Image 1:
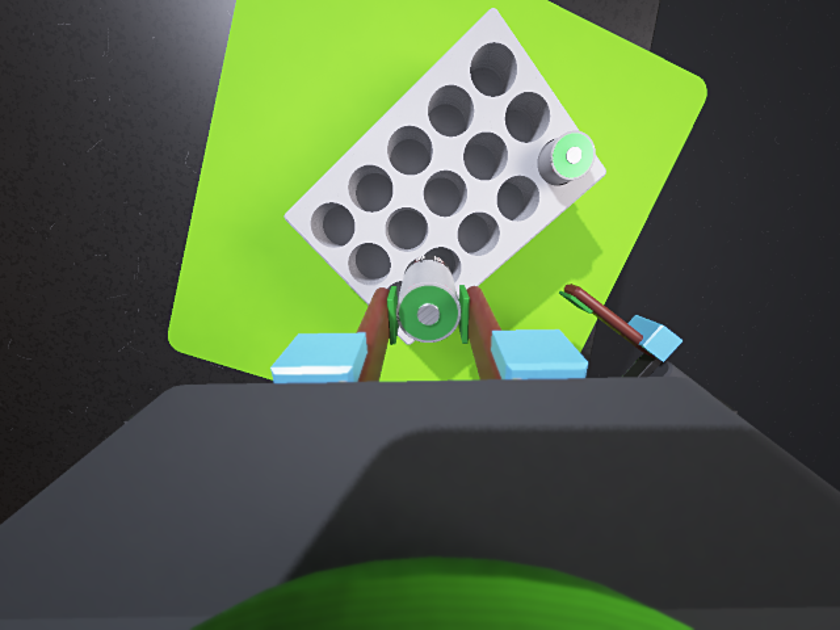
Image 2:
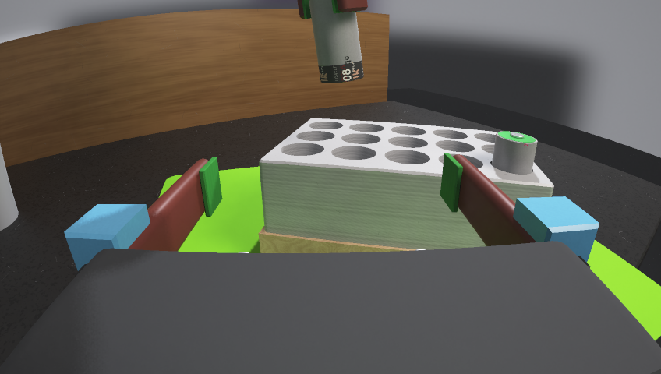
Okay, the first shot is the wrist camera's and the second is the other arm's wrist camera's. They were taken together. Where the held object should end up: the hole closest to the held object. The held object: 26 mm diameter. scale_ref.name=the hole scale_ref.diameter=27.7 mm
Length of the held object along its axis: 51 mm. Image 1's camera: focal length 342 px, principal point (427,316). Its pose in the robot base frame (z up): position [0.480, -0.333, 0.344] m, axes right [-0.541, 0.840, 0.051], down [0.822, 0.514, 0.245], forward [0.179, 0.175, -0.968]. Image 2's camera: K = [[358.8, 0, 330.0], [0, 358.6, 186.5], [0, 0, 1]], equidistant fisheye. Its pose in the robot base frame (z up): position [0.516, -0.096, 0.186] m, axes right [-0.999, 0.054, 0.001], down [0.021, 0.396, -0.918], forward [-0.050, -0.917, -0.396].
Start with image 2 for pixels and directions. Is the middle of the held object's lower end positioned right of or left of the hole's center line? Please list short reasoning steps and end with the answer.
Tip at (342,79), hole at (353,152)
Gap along the axis ≈ 43.7 mm
Pushed straight in, it lands at (341,148)
Its miss has a component of 12.2 px left
Scale that way ≈ 1.61 px/mm
Offset = 12.2 / 1.61 = 7.6 mm
Answer: left
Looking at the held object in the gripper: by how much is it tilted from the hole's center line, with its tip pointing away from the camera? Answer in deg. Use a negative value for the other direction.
3
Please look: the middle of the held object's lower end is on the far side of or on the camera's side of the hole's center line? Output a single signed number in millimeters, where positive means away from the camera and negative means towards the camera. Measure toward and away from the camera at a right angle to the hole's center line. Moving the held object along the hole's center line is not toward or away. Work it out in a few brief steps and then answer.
Tip at (342,79), hole at (353,152)
Gap along the axis ≈ 43.7 mm
Pushed straight in, it lands at (341,148)
Its miss has a component of 3.6 px away from the camera
Scale that way ≈ 0.48 px/mm
Offset = 3.6 / 0.48 = 7.5 mm
Answer: 7.5
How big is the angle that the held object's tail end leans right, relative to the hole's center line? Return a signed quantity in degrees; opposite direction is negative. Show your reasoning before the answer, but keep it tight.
Tip at (342,79)
30 mm back along its center line: (335,30)
If it were straight, that would be at (342,29)
The difference has a component of 6.9 px left
At about 1.72 px/mm, that's 6.9 / 1.72 = 4.0 mm
Its tail end leans asin(4.0 / 30) = 8° that way, so its tip points right
Answer: -8
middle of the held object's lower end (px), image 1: (427,279)
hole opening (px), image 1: (440,268)
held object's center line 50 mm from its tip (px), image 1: (428,313)
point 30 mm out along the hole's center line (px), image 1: (445,273)
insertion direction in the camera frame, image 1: [-0.05, -0.24, 0.97]
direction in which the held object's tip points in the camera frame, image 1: [0.00, -0.37, 0.93]
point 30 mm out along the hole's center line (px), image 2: (354,104)
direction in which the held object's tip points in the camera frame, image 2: [0.14, 0.89, 0.43]
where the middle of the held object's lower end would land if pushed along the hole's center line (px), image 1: (424,270)
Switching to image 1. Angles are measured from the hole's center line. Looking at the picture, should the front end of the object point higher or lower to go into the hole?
lower
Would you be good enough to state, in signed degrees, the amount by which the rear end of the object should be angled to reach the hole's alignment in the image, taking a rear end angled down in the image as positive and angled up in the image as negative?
-8°
